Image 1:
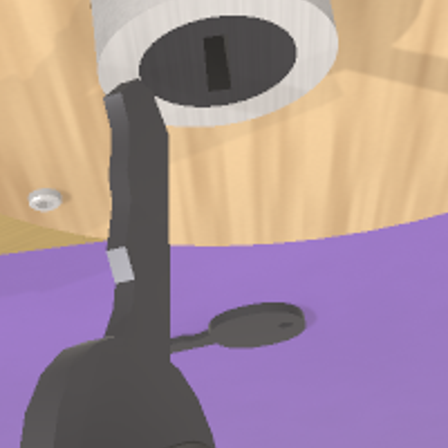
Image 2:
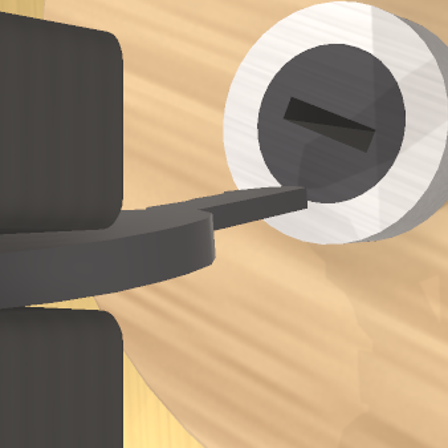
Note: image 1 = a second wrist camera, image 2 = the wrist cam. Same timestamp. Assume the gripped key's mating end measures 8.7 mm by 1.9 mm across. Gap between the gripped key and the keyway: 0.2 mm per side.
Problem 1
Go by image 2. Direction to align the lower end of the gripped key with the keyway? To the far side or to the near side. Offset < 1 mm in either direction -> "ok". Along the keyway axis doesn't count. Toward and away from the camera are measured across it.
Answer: near side
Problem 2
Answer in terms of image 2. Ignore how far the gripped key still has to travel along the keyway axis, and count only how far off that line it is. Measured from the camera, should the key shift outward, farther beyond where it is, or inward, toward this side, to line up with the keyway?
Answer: Inward
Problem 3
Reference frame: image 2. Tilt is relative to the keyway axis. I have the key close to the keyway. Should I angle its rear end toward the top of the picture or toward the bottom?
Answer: Top
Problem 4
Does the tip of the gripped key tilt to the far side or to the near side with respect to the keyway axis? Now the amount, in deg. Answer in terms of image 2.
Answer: 1° to the near side
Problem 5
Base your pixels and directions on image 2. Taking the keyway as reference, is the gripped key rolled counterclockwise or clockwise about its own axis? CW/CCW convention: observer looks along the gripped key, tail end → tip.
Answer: counterclockwise
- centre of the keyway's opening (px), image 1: (217, 63)
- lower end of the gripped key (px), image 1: (136, 87)
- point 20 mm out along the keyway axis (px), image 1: (247, 259)
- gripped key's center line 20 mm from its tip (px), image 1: (134, 292)
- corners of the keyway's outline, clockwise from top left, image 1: (203, 37), (227, 33), (231, 88), (208, 91)
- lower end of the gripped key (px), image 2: (279, 196)
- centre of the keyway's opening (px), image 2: (328, 124)
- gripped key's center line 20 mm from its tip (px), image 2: (160, 221)
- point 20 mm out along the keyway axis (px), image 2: (222, 109)
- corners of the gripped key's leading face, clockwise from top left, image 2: (265, 187), (290, 185), (292, 206), (267, 206)
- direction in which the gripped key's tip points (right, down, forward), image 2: [0.59, -0.15, 0.79]
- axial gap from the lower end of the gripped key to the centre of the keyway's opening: 2.1 mm
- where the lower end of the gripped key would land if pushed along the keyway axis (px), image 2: (288, 196)
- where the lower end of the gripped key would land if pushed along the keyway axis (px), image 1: (134, 68)
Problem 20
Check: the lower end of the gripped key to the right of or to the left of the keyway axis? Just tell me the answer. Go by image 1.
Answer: left
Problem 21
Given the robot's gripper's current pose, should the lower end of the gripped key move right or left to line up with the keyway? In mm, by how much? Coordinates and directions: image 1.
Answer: 7.7 mm right
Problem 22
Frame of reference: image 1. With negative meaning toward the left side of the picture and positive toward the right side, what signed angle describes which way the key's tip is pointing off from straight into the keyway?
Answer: +6°
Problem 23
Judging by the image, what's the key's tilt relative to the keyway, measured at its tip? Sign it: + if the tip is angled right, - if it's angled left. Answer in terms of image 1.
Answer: 6°
